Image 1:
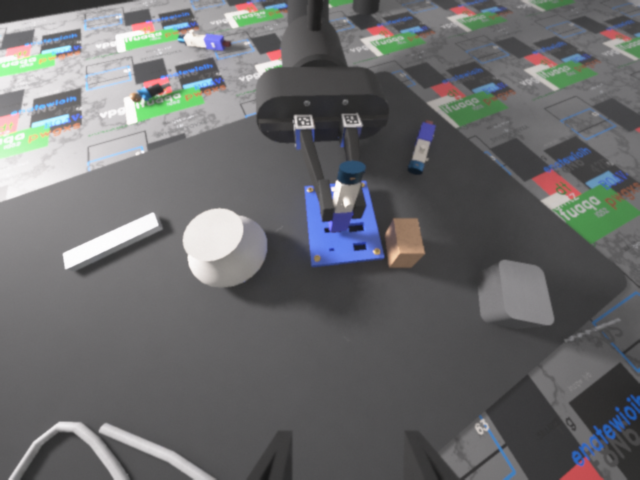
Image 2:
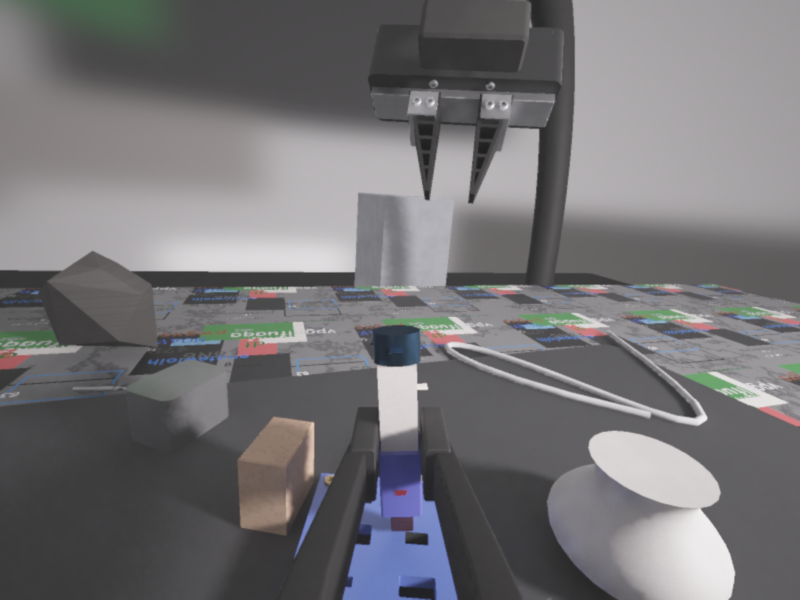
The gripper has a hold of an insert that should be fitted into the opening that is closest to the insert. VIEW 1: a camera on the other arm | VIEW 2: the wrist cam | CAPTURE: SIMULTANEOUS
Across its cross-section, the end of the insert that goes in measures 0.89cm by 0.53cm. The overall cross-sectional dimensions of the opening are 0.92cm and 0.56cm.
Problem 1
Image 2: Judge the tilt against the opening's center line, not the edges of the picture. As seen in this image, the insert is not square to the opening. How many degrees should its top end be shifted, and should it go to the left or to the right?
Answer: 5 degrees, to the right

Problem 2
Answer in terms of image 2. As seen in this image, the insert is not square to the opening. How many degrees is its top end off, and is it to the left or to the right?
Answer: 5 degrees, to the left

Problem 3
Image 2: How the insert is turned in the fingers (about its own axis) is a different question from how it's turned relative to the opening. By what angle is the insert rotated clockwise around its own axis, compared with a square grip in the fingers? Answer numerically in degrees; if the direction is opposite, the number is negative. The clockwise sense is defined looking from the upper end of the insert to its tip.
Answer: 0

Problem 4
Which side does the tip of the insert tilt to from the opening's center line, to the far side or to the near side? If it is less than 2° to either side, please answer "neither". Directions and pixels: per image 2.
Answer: neither

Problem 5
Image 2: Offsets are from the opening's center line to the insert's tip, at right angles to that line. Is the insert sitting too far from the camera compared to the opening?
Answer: Yes

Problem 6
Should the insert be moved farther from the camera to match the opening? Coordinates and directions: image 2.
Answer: No
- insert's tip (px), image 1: (335, 230)
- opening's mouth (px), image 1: (329, 230)
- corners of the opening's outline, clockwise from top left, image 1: (323, 227), (333, 226), (334, 232), (324, 233)
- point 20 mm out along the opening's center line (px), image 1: (329, 219)
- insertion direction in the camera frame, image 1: [-0.01, 0.47, 0.88]
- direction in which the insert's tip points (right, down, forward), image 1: [-0.10, 0.48, 0.87]
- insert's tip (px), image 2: (402, 526)
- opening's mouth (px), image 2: (416, 538)
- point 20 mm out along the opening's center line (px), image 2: (420, 496)
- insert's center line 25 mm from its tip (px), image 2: (400, 473)
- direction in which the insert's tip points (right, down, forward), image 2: [0.03, 0.96, 0.27]
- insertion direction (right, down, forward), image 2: [-0.07, 0.96, 0.27]
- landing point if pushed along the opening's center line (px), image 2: (401, 532)
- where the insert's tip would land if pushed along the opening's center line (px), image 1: (335, 231)

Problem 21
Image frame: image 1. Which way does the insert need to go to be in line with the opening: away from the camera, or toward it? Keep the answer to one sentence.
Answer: It needs to go away from the camera.
